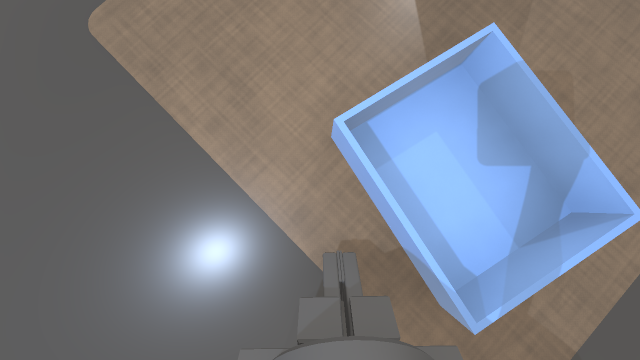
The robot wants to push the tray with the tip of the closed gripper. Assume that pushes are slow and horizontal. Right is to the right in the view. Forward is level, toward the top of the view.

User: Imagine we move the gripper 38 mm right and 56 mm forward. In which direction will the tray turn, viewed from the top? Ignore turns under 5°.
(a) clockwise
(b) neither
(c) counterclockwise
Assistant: a

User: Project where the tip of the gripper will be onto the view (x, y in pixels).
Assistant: [397, 169]

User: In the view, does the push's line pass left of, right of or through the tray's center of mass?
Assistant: Left of it
